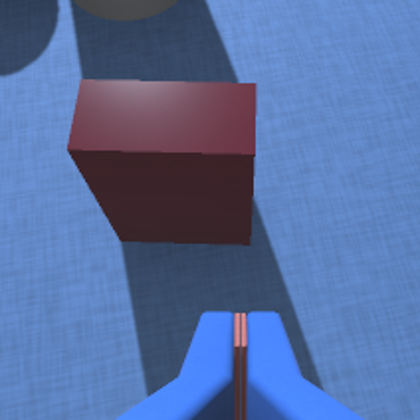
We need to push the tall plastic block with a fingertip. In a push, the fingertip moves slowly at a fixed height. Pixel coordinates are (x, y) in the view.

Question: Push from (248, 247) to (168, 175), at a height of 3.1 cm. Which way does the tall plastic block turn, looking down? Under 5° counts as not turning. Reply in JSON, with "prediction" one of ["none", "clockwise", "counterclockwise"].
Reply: {"prediction": "counterclockwise"}
